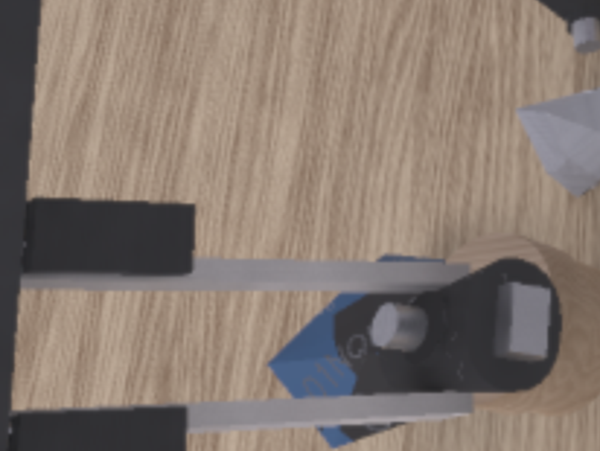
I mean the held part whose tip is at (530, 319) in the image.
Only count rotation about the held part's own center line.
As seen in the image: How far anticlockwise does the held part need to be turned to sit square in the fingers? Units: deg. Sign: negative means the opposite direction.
8
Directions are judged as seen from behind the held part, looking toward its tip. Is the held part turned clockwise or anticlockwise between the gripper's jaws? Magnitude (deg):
8° anticlockwise
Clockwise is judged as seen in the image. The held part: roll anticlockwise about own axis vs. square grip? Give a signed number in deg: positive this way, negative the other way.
-8
